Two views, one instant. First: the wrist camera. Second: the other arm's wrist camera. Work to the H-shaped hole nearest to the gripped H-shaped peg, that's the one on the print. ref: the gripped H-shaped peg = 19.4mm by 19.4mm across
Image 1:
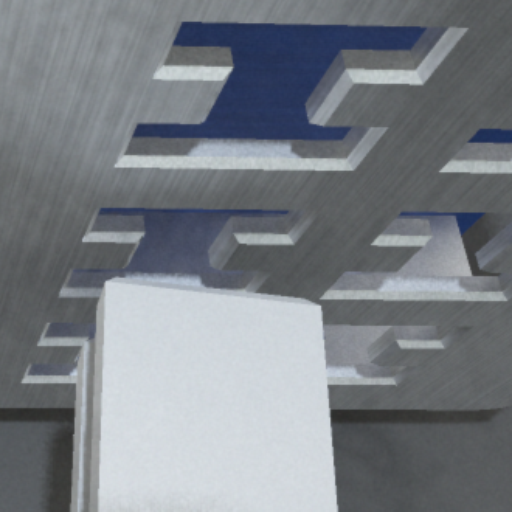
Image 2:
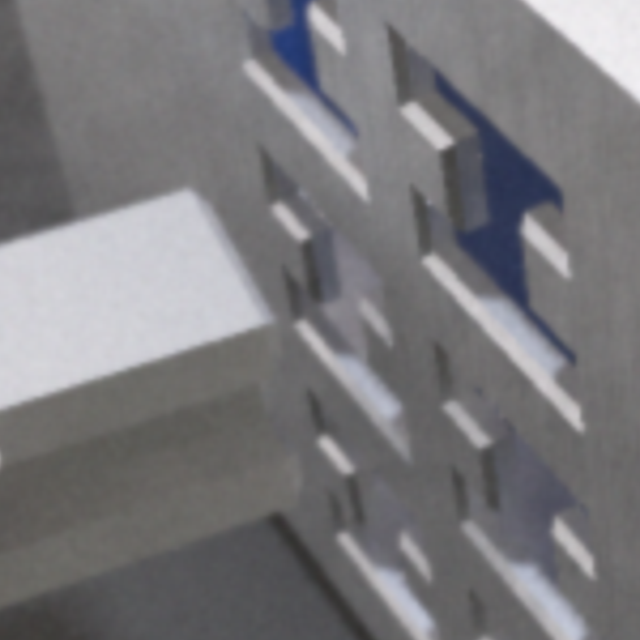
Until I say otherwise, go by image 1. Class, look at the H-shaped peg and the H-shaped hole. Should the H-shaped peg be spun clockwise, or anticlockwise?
clockwise

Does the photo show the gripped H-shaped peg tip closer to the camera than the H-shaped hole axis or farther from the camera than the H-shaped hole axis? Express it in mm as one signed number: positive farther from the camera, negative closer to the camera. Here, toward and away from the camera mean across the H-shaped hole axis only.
0.1

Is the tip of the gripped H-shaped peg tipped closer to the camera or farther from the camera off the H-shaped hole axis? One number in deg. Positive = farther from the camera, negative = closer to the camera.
5

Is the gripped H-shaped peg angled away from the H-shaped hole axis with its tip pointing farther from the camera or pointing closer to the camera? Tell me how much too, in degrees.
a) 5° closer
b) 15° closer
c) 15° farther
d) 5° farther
d

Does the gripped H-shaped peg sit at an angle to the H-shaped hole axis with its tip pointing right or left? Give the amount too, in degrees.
right, 7°
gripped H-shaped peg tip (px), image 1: (189, 325)
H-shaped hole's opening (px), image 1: (179, 256)
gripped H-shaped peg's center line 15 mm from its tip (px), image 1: (191, 476)
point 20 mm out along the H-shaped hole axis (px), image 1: (208, 453)
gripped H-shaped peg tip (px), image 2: (255, 342)
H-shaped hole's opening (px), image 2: (334, 303)
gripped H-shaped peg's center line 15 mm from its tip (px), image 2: (78, 399)
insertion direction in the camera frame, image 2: [0.84, -0.40, 0.36]
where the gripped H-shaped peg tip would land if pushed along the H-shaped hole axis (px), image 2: (334, 305)
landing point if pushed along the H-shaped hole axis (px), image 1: (179, 257)
